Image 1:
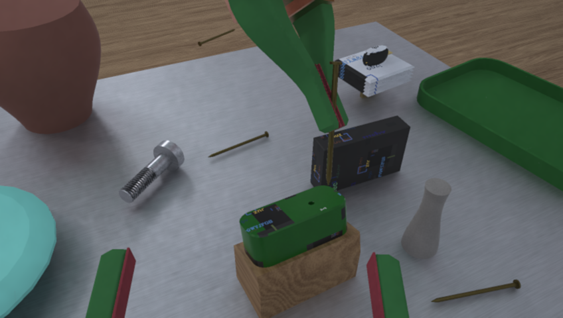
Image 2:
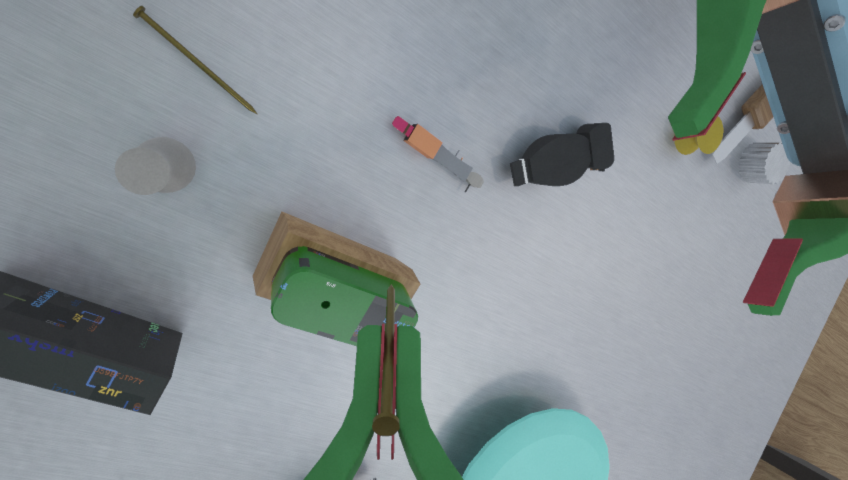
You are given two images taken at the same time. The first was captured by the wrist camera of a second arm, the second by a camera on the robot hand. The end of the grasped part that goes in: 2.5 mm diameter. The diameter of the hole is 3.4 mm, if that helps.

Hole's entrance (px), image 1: (311, 203)
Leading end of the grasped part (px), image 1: (328, 185)
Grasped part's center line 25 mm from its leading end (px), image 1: (331, 131)
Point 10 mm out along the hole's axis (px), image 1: (309, 187)
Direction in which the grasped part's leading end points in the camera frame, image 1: [-0.03, 0.96, 0.27]
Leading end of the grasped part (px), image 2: (391, 284)
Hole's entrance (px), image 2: (325, 304)
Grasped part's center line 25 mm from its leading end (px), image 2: (389, 333)
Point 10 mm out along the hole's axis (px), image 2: (328, 320)
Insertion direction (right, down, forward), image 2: [-0.27, -0.40, 0.87]
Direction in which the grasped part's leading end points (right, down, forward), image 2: [-0.03, -0.41, 0.91]
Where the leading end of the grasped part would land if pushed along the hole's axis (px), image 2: (374, 247)
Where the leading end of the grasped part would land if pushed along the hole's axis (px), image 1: (331, 233)
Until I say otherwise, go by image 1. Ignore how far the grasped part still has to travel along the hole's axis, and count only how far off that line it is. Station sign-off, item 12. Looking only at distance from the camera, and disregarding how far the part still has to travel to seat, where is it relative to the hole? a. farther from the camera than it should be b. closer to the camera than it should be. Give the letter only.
b
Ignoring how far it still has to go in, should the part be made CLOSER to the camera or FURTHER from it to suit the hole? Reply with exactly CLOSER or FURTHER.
FURTHER
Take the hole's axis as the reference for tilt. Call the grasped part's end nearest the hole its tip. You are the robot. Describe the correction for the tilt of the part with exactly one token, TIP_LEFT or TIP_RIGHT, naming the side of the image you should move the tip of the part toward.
TIP_RIGHT
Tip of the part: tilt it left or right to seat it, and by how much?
Right by 8°
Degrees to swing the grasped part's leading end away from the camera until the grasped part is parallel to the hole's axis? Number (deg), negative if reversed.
12
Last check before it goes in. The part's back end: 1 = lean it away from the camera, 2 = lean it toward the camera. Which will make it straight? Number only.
2
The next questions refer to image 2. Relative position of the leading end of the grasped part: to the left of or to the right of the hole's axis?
Right
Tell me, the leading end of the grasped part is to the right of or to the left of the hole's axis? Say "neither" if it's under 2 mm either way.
Right
